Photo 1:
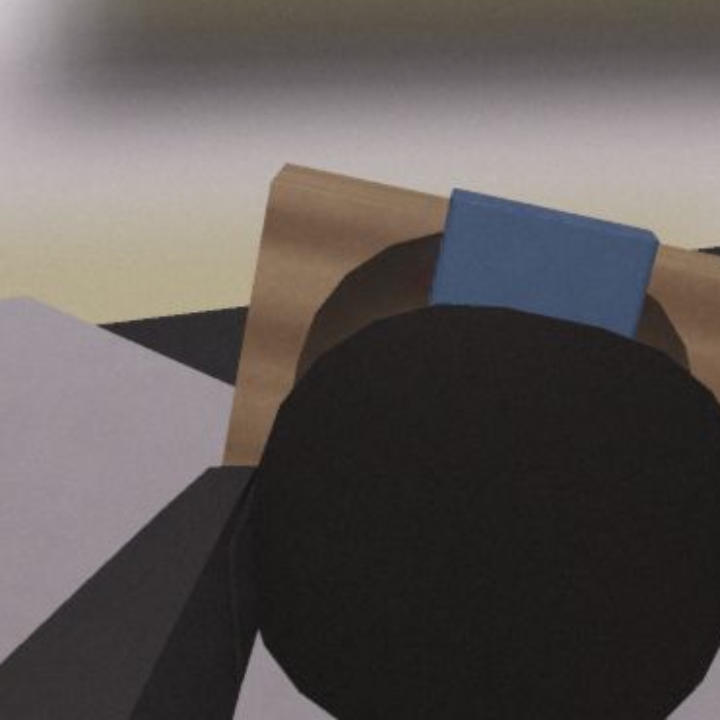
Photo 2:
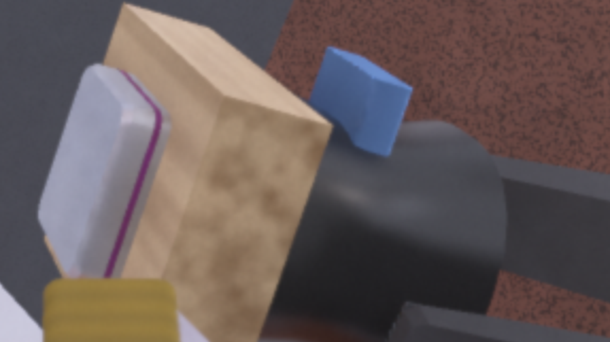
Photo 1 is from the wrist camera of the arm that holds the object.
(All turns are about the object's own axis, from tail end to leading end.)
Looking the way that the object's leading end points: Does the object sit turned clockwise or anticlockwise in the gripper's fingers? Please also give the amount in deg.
13.4° clockwise
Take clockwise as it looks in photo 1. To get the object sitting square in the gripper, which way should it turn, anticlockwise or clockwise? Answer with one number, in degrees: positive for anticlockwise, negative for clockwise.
13.4
